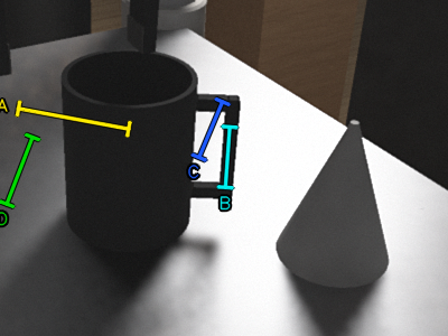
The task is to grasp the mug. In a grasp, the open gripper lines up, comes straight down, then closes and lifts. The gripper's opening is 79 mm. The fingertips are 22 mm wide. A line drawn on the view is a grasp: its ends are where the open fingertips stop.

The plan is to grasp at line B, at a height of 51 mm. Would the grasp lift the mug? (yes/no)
yes
